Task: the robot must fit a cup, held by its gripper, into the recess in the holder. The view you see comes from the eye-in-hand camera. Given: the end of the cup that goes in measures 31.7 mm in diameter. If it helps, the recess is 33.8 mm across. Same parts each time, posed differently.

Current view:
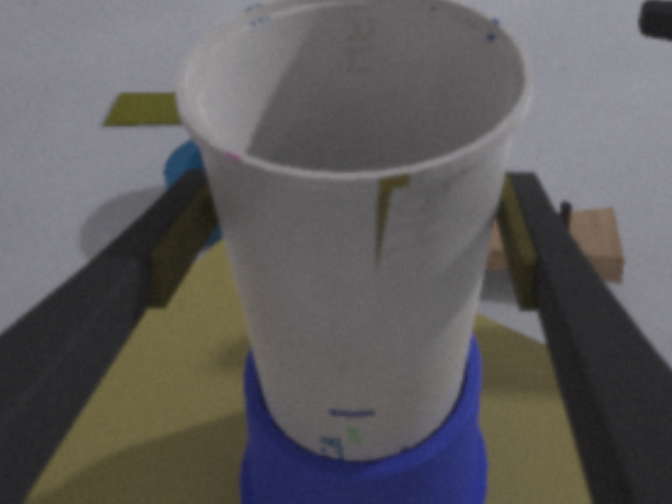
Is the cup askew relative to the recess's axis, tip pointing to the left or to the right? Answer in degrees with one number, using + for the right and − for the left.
0

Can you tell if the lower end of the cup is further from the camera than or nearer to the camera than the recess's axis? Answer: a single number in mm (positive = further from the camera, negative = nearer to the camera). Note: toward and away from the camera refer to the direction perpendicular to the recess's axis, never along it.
-1

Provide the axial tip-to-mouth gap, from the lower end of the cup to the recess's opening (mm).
1 mm

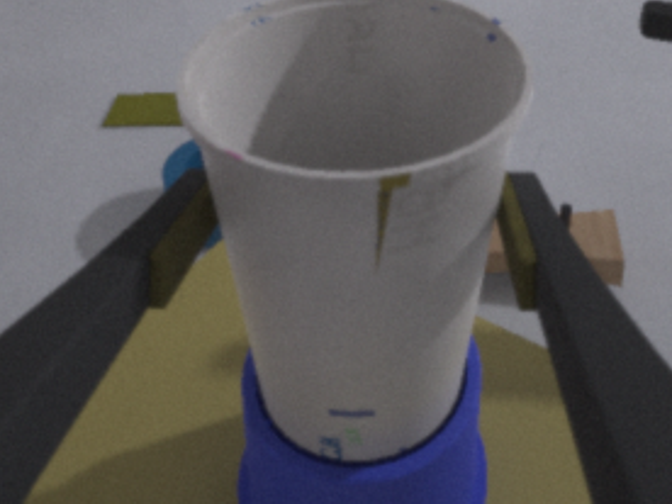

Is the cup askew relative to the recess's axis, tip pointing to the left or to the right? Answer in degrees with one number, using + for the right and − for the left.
0

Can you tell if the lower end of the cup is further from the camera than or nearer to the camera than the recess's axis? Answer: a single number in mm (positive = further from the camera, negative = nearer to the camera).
0

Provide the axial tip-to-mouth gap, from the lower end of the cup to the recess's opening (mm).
0 mm

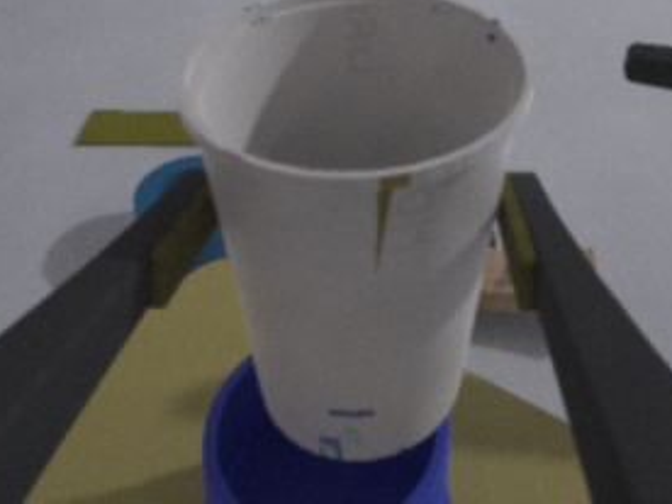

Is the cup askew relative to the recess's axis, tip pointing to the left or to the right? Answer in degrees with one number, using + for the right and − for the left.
+2

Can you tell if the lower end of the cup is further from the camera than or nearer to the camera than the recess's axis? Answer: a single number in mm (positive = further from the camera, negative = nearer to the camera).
+6

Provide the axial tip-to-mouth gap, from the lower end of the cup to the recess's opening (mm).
5 mm

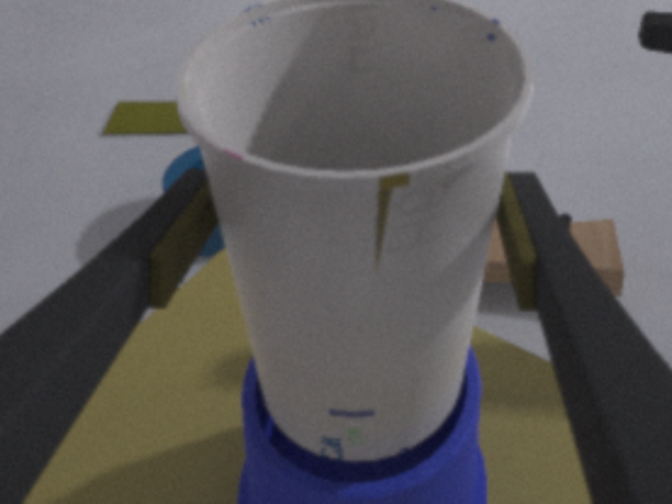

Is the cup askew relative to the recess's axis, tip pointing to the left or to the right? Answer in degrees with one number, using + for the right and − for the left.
0

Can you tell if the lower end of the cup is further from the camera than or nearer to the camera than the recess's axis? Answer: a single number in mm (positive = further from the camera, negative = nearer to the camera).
+1

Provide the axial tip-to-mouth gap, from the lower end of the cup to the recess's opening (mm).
2 mm

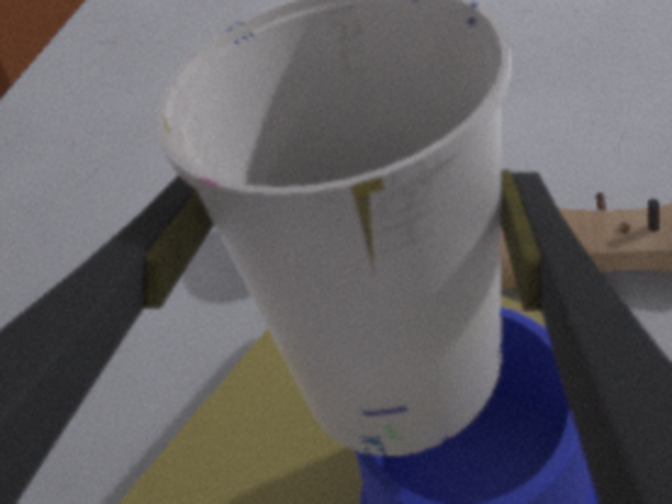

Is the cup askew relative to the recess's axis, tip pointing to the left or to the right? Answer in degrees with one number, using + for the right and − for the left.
+2

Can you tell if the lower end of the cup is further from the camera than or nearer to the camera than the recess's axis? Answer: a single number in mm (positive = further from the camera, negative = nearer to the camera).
+2

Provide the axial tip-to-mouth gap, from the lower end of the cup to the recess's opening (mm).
9 mm

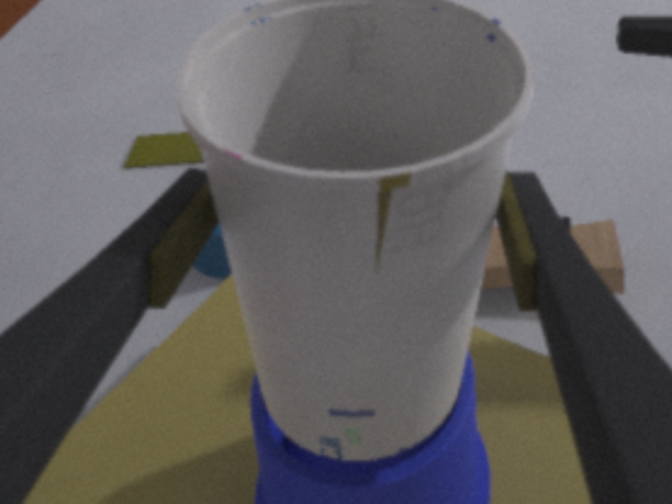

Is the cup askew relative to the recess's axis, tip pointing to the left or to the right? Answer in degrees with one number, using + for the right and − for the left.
-4

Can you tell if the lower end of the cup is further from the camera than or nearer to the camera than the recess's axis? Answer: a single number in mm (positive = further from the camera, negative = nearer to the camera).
-6

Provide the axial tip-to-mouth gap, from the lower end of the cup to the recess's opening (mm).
10 mm

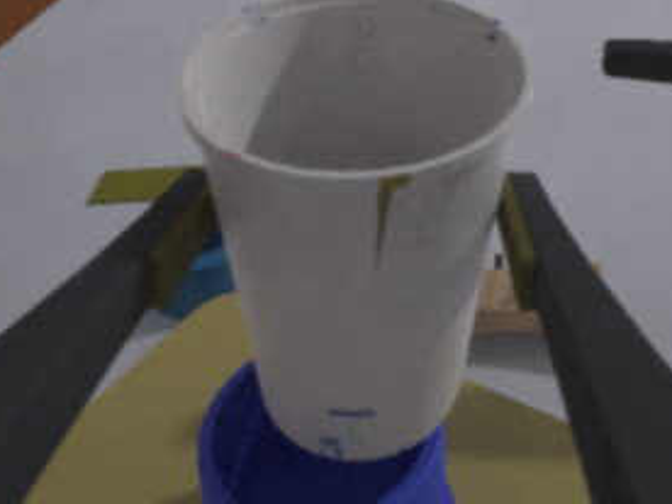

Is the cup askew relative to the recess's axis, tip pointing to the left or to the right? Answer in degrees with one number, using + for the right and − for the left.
-2

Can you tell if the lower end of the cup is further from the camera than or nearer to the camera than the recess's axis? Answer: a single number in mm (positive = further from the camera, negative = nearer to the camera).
+4

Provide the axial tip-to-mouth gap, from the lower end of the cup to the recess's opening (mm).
6 mm
